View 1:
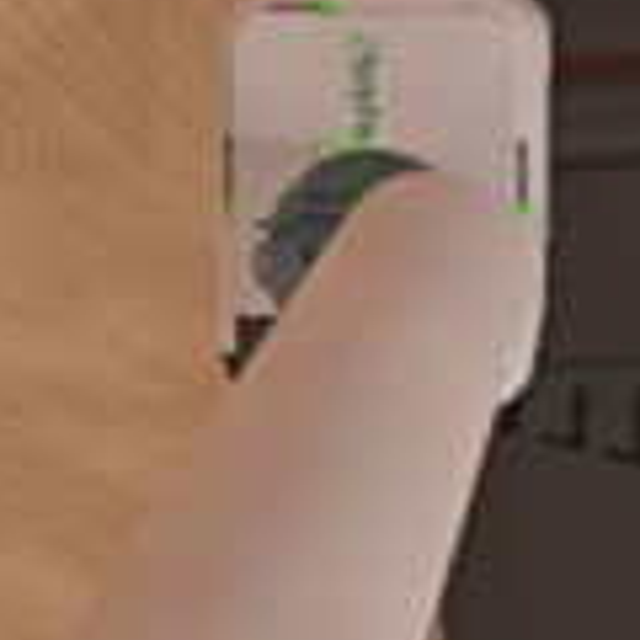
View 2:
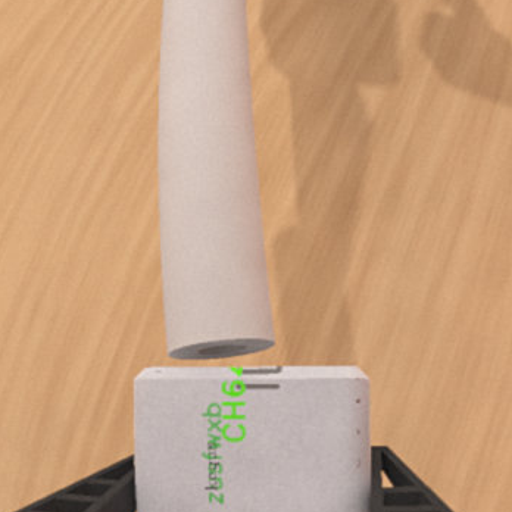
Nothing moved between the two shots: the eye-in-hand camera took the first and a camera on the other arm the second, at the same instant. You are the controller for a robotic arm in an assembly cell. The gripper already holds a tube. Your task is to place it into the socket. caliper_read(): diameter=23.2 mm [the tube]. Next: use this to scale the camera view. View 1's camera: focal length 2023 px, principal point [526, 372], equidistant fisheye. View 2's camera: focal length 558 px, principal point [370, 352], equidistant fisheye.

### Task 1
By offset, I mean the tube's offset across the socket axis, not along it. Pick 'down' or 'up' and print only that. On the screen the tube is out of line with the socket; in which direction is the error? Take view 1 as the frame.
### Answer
down
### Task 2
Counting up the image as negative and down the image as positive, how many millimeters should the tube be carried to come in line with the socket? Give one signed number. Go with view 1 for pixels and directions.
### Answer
-0.6 mm
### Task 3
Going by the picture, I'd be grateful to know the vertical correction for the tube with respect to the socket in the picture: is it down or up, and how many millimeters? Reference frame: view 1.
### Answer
Up, 0.6 mm
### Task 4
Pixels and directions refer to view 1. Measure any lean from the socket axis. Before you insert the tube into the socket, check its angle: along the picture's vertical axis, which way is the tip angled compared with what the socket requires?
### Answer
Up
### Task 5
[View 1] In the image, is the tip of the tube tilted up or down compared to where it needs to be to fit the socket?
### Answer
up
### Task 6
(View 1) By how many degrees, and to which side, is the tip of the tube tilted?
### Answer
3° to the right
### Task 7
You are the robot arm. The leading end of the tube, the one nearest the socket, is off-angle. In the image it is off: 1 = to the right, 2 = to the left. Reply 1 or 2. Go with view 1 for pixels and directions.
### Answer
1
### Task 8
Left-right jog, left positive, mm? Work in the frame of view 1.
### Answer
7.5 mm
